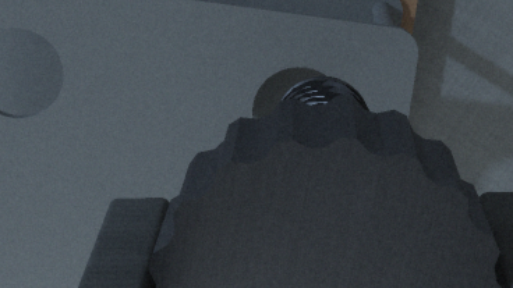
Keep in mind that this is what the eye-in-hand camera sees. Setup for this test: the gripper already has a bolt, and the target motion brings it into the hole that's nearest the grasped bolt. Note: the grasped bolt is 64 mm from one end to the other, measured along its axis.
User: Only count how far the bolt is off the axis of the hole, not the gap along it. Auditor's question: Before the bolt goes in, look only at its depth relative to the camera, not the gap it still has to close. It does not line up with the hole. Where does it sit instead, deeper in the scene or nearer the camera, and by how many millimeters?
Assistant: Nearer the camera, 4.6 mm
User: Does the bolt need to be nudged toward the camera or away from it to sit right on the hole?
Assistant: Away from it
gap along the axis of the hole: 15.8 mm
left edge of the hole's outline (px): (252, 111)
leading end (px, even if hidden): (322, 120)
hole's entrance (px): (299, 112)
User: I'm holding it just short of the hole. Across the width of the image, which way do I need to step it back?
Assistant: To the left.
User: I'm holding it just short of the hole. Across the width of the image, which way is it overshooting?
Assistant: To the right.
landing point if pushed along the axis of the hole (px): (321, 92)
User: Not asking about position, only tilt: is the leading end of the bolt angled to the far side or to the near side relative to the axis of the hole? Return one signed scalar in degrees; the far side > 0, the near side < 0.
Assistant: 0.0
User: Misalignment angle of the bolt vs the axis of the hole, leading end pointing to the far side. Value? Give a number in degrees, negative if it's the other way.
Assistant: 0.0
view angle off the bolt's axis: 22.3°
